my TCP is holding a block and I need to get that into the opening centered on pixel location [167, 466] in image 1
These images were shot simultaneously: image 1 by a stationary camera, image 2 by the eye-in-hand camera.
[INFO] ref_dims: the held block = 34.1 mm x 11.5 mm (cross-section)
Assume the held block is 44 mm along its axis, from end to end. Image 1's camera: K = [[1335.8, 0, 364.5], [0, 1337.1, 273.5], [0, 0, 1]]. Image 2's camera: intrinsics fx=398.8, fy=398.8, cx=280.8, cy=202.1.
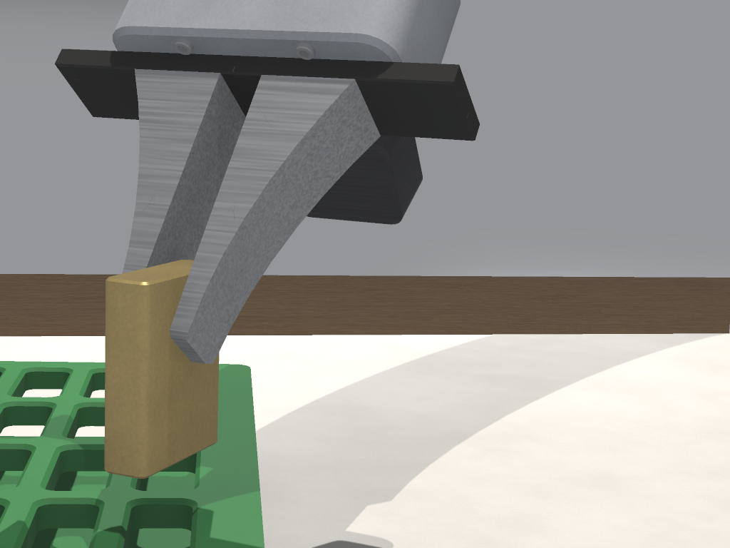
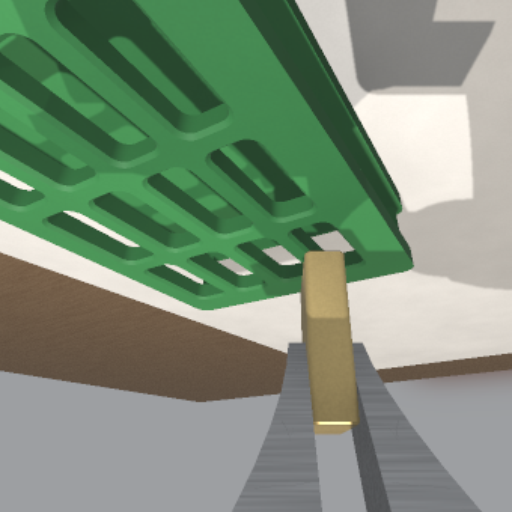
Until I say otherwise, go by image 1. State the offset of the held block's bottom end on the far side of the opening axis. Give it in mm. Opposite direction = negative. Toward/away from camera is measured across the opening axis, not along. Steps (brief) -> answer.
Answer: Image 1: leading end at (163, 456), opening at (167, 466)
Image 2: leading end at (320, 273), opening at (266, 187)
Let g be the gap along the axis, d the offset away from image 1's camera, and s the offset to the right in image 1
s ≈ -1.1 mm
In image 1 it looks 2.3 mm out along the axis: 0.95 g + 0.3 d = 2.3
In image 2 it looks 27.6 mm out along the axis: 0.81 g - 0.48 d - 0.33 s = 27.6
Solving: g = 13.3 mm, d = -34.4 mm
=> -34.4

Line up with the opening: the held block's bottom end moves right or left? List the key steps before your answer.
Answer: Leading end at (163, 456), opening at (167, 466)
Gap along the axis ≈ 13.2 mm
Pushed straight in, it lands at (162, 510)
Its miss has a component of 4.4 px left
Scale that way ≈ 4.06 px/mm
Offset = 4.4 / 4.06 = 1.1 mm
=> Right

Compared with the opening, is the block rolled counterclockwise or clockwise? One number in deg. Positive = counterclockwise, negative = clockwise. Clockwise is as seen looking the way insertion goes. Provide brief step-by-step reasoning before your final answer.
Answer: Across its leading end, its midline runs from (144, 453) to (182, 460)
Matched to the opening, that would run from (140, 456) to (185, 457)
So it's rolled about 29° clockwise
=> -29

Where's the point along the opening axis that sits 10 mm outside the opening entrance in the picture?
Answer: (167, 429)

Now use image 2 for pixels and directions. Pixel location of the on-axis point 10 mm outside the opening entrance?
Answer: (265, 217)

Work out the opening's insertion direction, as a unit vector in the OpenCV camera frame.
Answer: [0.00, -0.83, 0.55]

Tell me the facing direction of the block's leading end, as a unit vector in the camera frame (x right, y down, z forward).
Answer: [0.00, -0.83, 0.55]

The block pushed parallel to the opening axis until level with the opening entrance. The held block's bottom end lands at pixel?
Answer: (317, 237)

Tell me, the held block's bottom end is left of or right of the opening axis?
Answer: Right

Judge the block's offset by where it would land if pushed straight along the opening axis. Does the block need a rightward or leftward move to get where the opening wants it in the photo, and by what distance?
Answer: Leftward, 15.7 mm
